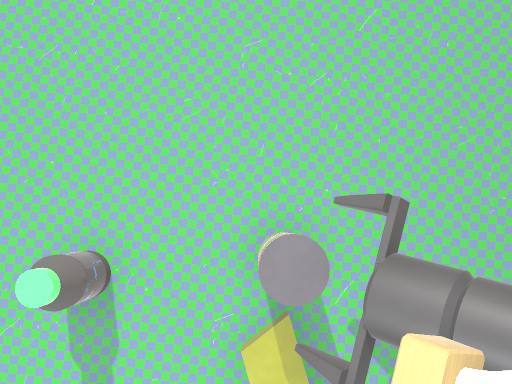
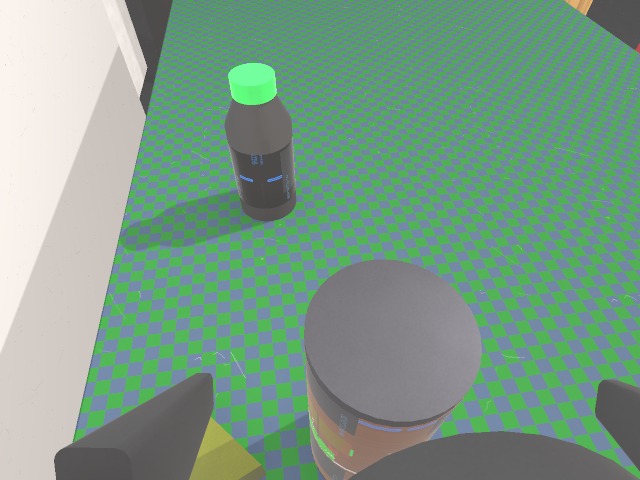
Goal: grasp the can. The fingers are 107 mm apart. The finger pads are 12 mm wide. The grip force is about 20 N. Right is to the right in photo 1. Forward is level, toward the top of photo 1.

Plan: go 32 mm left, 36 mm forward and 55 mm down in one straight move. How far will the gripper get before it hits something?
About 42 mm
